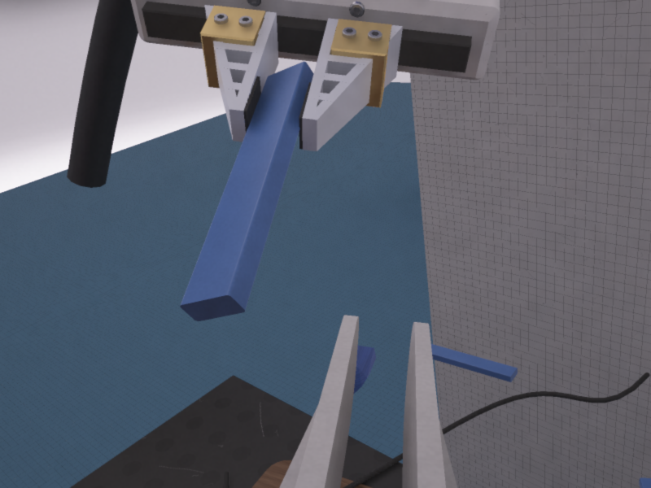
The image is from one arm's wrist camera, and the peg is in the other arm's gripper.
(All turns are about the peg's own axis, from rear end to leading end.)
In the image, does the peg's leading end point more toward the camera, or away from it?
toward
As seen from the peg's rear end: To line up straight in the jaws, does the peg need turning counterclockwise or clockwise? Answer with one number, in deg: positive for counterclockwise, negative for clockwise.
31
